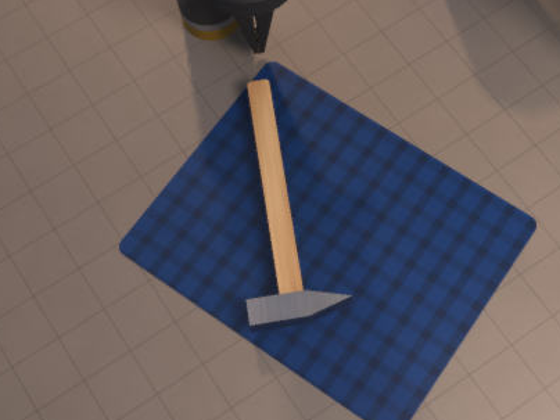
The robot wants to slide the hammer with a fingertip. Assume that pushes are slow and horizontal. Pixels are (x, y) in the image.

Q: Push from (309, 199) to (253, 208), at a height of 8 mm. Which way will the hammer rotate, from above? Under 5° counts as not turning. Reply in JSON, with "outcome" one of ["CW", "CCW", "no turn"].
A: {"outcome": "CCW"}
